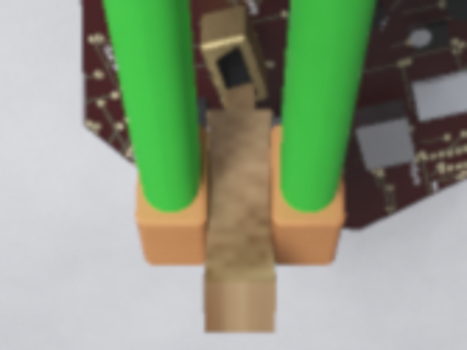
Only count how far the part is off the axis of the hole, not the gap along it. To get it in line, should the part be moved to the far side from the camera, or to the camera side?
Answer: To the camera side, 2.6 mm.
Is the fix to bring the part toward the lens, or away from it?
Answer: Toward the lens, 2.6 mm.
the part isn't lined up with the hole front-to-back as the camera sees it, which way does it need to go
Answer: forward, toward the camera
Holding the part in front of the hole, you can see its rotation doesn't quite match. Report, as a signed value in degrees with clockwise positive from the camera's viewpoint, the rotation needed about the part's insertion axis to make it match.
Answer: -16.4 degrees
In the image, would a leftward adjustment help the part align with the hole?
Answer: Yes
